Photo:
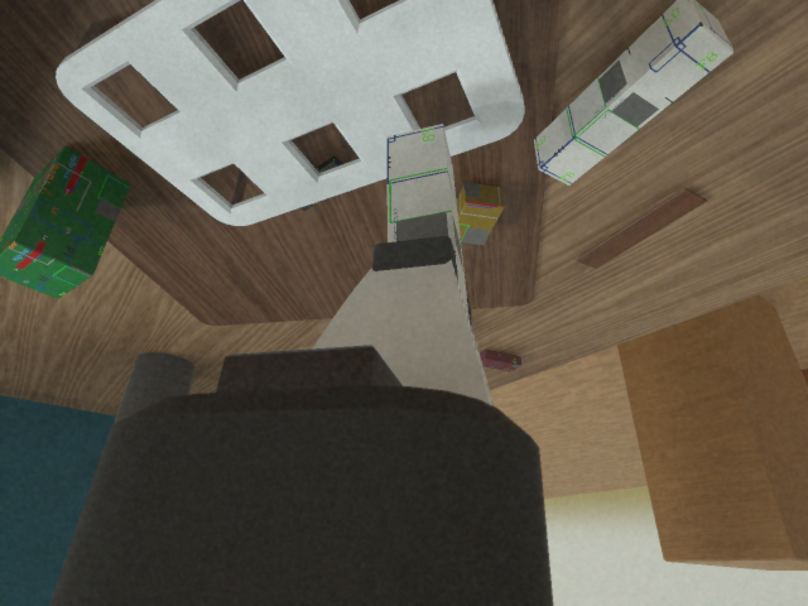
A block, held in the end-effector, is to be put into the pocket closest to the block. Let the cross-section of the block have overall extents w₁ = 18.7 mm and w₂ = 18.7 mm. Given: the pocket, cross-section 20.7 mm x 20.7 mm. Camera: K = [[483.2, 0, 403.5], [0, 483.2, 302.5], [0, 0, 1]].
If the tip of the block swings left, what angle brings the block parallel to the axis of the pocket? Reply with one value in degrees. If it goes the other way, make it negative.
-3

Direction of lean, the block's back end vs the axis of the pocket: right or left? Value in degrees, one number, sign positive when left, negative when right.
-3

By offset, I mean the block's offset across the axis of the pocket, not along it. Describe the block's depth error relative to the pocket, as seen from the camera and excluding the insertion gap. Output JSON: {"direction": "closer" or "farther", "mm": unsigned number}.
{"direction": "farther", "mm": 2.8}

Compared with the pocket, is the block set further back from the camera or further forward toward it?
Further back

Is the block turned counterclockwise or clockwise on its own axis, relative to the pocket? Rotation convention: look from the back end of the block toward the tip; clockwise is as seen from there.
clockwise

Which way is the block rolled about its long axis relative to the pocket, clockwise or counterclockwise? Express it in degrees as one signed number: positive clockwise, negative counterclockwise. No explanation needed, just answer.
11

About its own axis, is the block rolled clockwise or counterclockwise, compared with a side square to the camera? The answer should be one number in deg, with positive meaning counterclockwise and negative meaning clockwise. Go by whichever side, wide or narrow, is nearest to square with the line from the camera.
10

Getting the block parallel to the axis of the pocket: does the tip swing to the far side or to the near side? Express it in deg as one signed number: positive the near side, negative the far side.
1

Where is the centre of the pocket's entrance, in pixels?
(438, 110)

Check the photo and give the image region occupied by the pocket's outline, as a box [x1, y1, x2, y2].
[399, 75, 476, 141]

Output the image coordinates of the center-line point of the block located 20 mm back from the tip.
(423, 194)

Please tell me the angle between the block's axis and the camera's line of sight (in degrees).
42°

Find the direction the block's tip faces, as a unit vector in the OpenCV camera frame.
[-0.02, -0.86, 0.52]

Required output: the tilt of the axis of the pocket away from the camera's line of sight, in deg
38°

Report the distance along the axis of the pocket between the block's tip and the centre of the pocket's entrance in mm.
16.8 mm

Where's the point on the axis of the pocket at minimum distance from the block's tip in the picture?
(439, 144)

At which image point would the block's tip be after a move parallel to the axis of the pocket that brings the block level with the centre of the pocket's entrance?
(421, 117)
